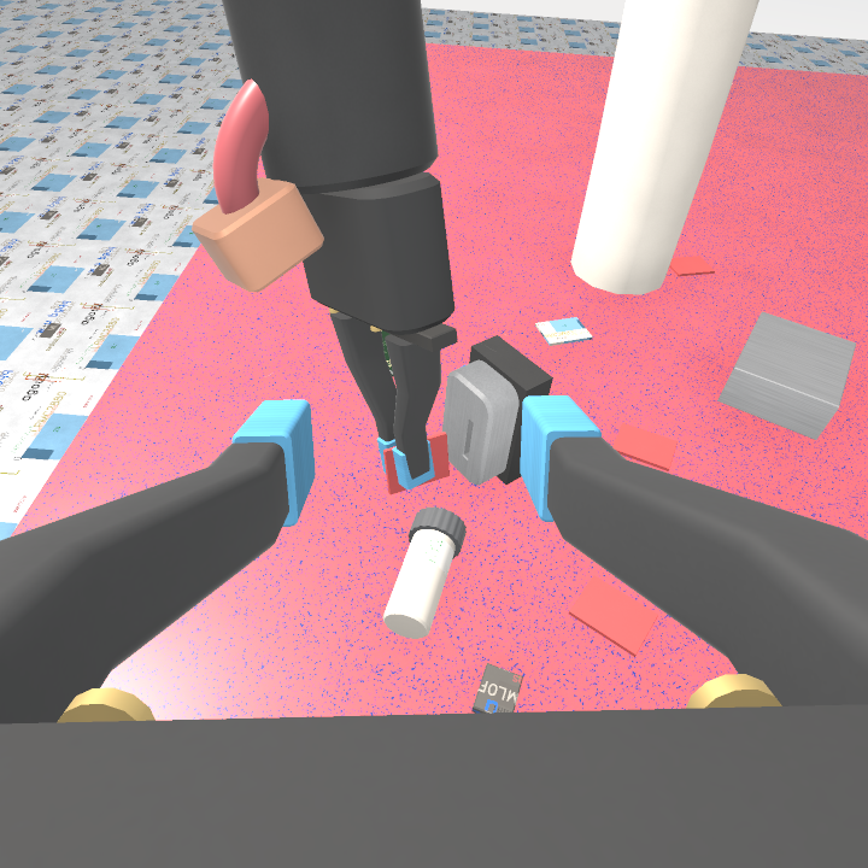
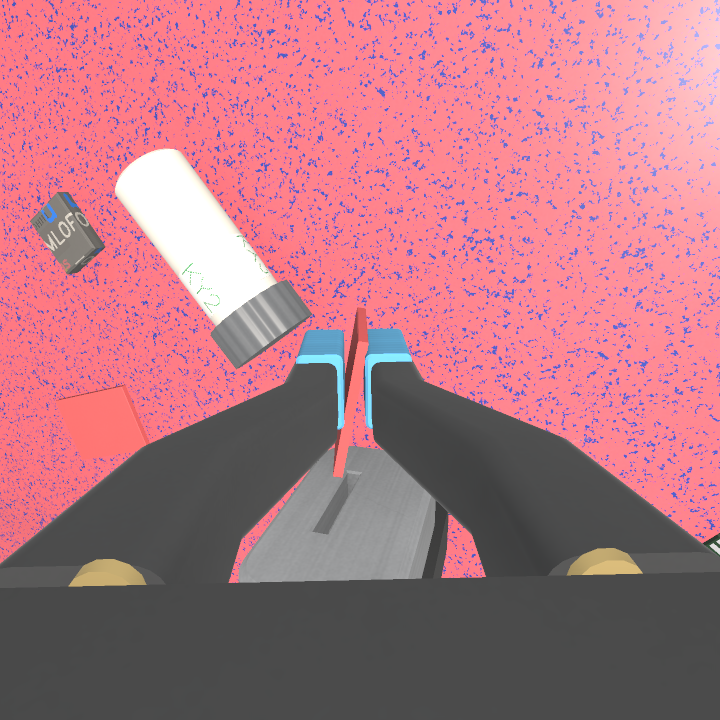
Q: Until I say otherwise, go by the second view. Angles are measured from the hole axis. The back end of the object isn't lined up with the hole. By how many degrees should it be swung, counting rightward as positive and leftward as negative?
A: -11°

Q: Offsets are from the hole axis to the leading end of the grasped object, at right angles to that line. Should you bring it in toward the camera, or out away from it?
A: In toward the camera

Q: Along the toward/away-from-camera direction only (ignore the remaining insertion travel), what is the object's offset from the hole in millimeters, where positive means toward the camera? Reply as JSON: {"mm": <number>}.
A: {"mm": -3}

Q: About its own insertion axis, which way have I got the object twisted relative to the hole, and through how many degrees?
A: Counterclockwise, through 18 degrees.

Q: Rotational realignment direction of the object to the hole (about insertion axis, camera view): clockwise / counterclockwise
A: clockwise

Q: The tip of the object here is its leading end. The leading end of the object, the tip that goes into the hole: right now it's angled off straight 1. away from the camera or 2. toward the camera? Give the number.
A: 1
